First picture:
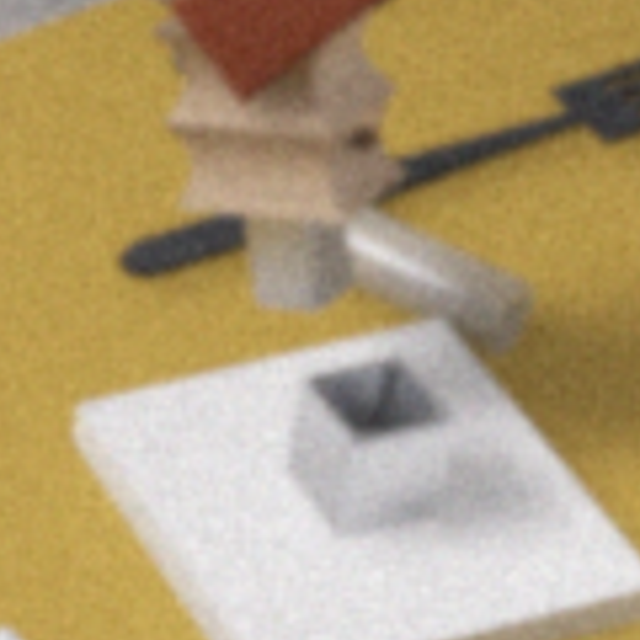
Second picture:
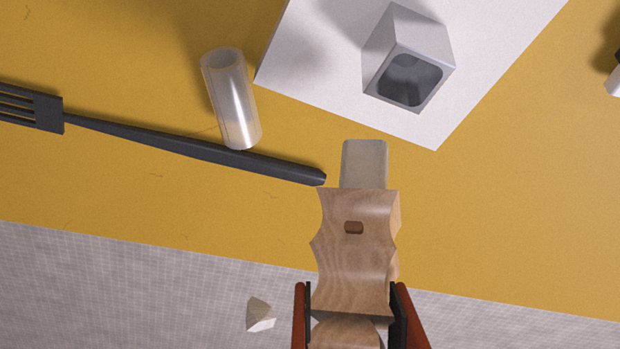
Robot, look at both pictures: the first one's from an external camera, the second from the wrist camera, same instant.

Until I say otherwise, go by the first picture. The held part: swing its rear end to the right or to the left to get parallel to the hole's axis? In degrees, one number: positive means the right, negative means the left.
15.7

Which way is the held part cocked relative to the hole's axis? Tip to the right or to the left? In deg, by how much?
15.7° right

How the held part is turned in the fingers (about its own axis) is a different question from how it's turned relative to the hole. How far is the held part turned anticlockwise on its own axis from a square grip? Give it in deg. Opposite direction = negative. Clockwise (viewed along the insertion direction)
10.4

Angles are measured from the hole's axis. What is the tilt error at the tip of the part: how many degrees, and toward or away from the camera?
14.8° toward the camera

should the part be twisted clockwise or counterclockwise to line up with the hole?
clockwise

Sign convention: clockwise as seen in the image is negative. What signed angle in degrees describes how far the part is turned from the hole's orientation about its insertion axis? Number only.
32.7

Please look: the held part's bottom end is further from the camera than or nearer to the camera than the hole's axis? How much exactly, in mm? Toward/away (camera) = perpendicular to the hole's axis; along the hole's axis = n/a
21.3 mm further

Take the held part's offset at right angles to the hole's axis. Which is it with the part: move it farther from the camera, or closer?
Move it closer to the camera, 21.3 mm.

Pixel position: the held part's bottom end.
x=305, y=293

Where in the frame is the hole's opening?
x=377, y=399

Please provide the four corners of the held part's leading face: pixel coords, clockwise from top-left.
x=253, y=305, x=291, y=275, x=357, y=282, x=320, y=312

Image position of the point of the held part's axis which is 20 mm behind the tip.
x=291, y=189

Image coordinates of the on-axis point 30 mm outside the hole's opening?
x=403, y=265

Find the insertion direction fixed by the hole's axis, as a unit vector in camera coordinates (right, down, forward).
[0.03, 0.76, 0.65]

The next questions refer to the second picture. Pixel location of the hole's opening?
x=408, y=81

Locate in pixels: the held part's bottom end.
x=366, y=148

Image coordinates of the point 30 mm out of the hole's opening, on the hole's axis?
x=419, y=155

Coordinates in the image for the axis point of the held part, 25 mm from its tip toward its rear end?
x=360, y=224

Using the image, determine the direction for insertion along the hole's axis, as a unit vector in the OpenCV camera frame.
[0.04, -0.73, 0.68]

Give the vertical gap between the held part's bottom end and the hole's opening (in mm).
3.0

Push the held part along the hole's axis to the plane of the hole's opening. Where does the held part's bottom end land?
x=366, y=141

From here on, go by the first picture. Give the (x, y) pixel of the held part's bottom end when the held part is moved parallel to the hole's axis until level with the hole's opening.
x=303, y=306
